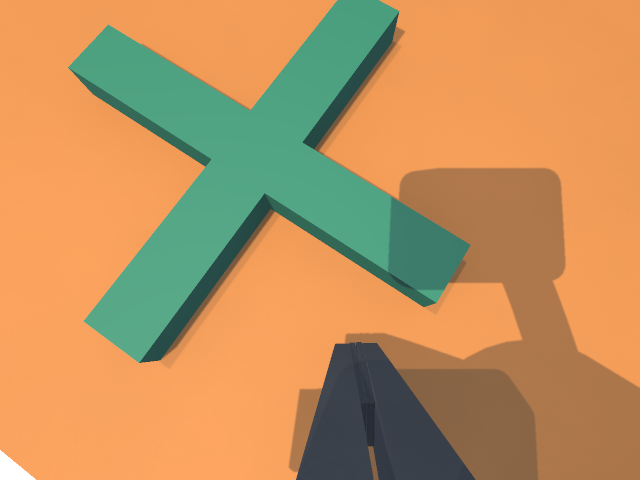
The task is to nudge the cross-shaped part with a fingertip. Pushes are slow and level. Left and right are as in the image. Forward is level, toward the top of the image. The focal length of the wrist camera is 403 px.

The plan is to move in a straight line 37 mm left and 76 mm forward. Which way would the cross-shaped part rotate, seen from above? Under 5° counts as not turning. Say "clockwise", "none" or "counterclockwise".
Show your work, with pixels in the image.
The push goes from (355, 360) to (244, 129).
In the image, it goes mostly up.
The center of mass is at (260, 161).
The push's line passes through the center of mass.
Pushing up, through the center of mass, slides it with almost no turn.
Answer: none
